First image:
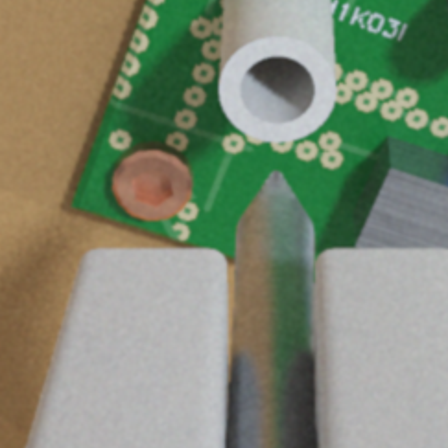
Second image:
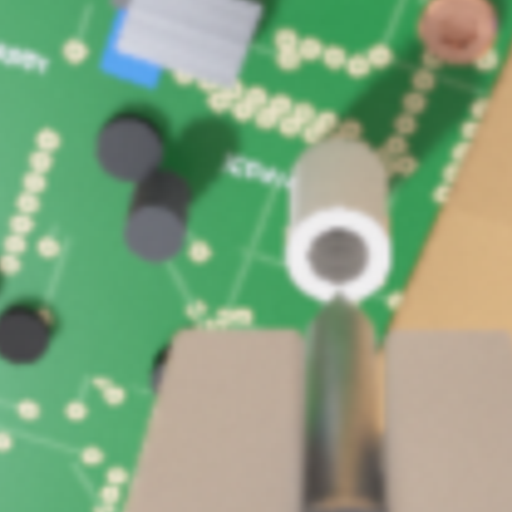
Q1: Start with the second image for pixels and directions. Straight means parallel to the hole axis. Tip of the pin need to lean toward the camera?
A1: Yes
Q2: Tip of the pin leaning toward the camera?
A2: No
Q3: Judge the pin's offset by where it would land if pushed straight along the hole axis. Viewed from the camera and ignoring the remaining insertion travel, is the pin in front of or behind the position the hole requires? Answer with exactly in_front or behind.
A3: in_front
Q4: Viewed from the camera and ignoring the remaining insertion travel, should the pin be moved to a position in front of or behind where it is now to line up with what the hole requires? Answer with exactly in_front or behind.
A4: behind
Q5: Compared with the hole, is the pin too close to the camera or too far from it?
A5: Too close
